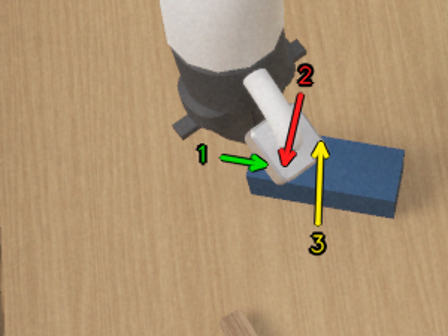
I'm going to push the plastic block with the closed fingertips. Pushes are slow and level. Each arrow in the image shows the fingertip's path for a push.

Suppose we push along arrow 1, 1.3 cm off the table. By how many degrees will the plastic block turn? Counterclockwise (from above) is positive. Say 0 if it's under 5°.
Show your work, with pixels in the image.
The push goes from [222, 157] to [264, 164].
In the image, it goes mostly right.
The center of mass is at [326, 172].
The push's line passes through the center of mass.
Pushing right, through the center of mass, slides it with almost no turn.
Answer: 0
